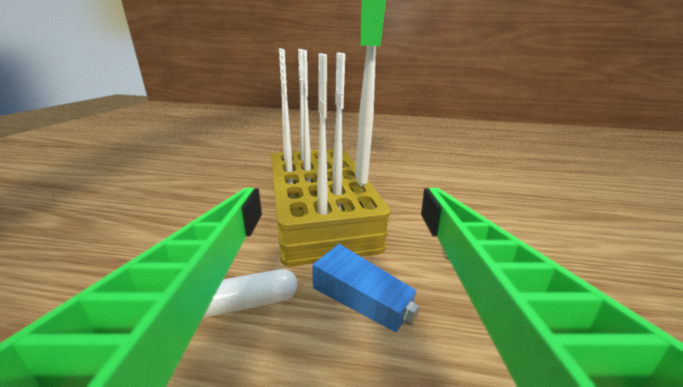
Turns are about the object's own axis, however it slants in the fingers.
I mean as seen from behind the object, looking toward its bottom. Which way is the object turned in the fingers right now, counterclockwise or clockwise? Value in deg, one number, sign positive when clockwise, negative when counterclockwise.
-26
